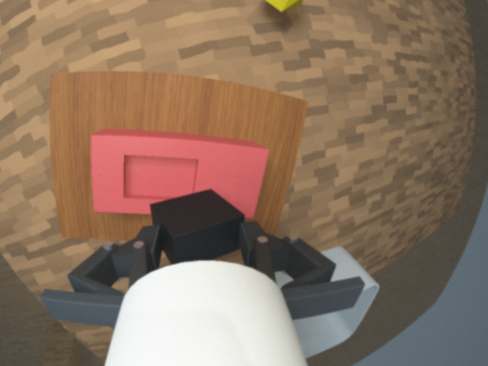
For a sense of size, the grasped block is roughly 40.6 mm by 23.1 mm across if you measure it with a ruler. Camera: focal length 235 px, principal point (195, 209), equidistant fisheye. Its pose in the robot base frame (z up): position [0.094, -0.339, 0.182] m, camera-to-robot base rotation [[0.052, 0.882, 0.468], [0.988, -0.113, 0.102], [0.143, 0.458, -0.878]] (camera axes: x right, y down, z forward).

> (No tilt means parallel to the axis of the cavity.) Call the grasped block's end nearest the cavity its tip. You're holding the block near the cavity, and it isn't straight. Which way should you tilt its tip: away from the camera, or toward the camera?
away

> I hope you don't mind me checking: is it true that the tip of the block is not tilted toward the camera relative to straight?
No

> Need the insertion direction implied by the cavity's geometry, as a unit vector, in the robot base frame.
[0.00, 0.00, -1.00]

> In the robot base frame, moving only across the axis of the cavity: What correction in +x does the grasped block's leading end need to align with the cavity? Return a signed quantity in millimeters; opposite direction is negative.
-18

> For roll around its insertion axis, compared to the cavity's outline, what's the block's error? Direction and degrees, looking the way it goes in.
Counterclockwise 9.6°

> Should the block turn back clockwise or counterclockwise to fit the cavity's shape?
clockwise

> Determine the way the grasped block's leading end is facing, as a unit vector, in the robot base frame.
[-0.06, -0.31, -0.95]

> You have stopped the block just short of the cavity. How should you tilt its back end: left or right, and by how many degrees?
Left, 18.2°

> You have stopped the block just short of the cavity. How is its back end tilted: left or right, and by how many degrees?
Right, 18.2°

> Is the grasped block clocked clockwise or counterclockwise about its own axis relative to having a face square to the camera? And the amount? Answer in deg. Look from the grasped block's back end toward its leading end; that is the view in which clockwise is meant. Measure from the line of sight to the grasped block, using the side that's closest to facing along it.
31.8 degrees clockwise

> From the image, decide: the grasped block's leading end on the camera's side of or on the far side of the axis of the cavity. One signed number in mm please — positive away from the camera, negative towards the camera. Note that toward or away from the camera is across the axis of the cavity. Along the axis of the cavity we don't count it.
18

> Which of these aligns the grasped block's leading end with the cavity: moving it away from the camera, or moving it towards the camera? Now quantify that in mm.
18 mm towards

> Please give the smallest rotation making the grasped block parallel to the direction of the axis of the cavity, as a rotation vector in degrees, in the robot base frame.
[18, -3, 0]

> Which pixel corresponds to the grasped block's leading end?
(182, 212)

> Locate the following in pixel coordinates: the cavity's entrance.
(159, 178)

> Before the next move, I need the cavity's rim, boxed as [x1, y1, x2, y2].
[123, 154, 198, 201]

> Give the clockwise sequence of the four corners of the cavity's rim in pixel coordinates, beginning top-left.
(124, 154), (198, 159), (193, 201), (123, 198)

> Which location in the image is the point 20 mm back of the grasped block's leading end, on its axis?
(197, 228)

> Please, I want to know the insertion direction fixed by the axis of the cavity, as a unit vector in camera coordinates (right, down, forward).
[-0.14, -0.46, 0.88]

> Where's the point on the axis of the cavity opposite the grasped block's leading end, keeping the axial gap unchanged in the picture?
(159, 187)

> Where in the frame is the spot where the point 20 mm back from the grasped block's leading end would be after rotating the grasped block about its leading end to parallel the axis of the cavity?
(186, 229)

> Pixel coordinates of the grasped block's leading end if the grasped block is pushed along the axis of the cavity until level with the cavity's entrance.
(180, 201)
